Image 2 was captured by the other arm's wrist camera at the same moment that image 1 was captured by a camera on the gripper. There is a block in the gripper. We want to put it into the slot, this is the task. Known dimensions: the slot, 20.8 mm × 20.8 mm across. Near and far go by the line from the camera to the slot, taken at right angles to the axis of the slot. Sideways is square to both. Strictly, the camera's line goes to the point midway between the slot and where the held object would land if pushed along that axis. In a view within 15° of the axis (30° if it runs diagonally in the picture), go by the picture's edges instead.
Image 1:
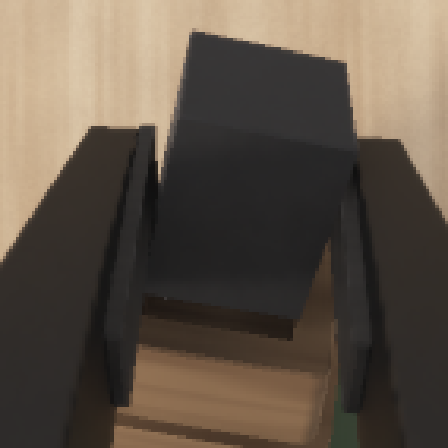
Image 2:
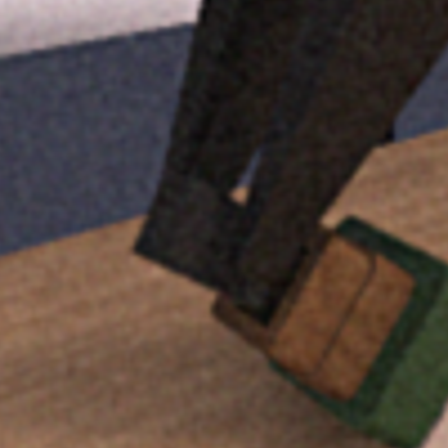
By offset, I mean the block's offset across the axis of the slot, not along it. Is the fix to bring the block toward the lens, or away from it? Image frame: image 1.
Away from the lens, 1.2 mm.
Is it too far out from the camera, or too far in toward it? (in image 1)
Too far in toward the camera, 1.2 mm.
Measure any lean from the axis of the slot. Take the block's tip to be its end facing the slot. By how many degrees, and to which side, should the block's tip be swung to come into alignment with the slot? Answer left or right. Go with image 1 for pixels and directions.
7 degrees, right
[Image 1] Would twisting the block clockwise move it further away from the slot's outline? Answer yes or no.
No
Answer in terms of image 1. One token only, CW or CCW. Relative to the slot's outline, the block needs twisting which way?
CW
